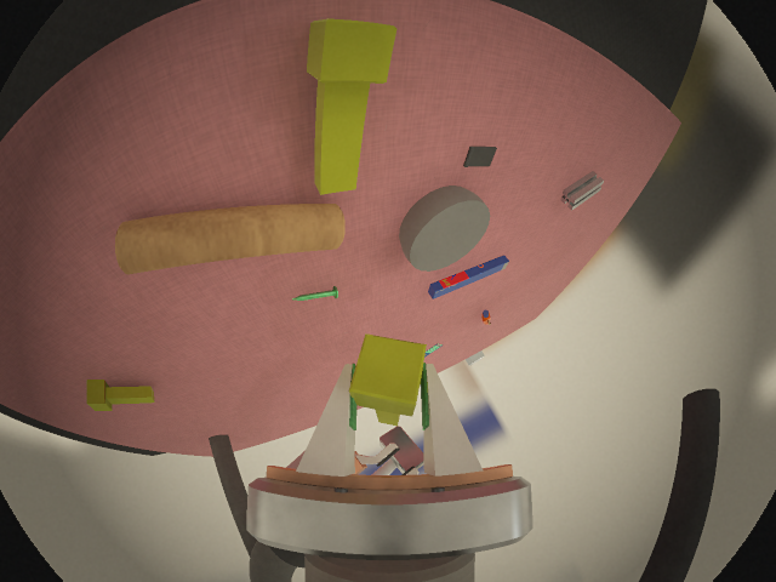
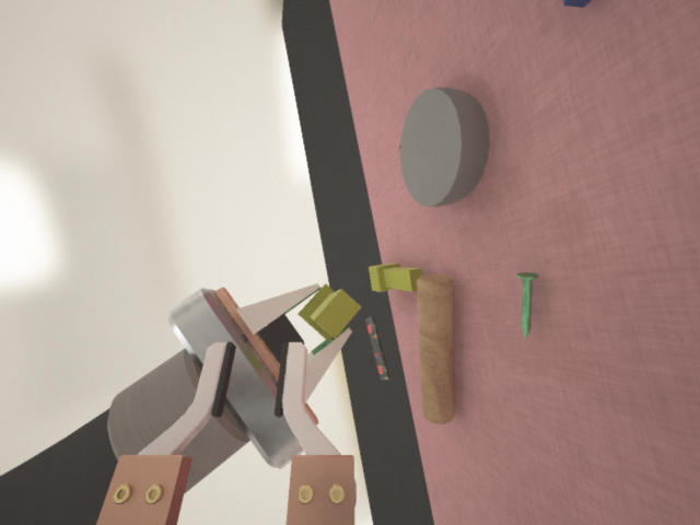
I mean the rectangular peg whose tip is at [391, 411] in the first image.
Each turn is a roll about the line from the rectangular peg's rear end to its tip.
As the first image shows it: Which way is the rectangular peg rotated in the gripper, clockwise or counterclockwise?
clockwise
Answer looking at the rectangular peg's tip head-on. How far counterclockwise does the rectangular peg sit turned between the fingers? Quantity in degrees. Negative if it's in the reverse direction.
12.4
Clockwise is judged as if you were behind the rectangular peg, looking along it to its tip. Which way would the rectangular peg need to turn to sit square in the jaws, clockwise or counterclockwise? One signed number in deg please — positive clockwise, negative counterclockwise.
-12.4
